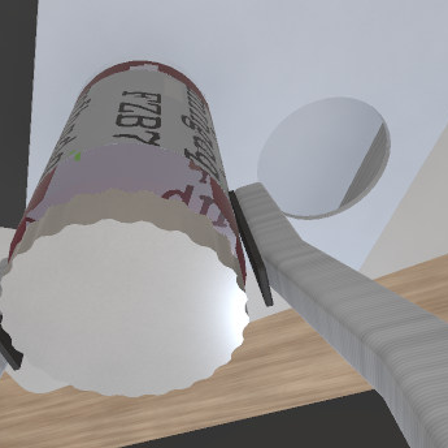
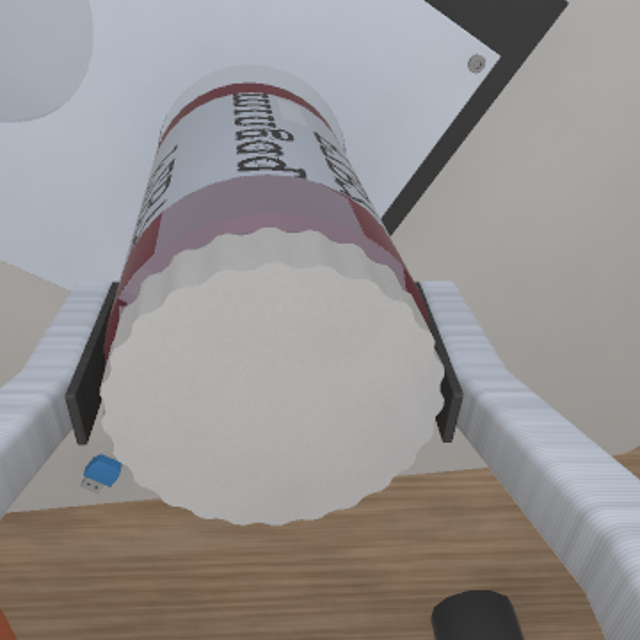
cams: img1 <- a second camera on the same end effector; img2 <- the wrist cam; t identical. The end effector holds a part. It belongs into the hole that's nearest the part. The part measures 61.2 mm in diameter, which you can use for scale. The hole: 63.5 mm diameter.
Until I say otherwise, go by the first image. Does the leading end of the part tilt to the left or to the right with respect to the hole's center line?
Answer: right
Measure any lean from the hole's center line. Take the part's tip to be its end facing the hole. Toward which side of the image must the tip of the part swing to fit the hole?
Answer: Left
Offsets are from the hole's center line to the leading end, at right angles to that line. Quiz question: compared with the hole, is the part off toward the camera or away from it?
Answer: Toward it
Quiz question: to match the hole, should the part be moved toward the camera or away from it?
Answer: Away from it
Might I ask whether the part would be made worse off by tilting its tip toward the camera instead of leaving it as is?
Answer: Yes
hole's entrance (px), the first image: (141, 128)
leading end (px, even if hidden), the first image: (141, 133)
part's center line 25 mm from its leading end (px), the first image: (139, 158)
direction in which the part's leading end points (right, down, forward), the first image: [0.04, -0.61, 0.79]
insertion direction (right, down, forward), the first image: [-0.02, -0.57, 0.82]
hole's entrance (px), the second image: (252, 164)
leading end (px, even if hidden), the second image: (250, 180)
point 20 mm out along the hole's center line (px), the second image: (250, 187)
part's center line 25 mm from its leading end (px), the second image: (253, 210)
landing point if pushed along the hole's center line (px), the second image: (250, 168)
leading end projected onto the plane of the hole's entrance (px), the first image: (141, 125)
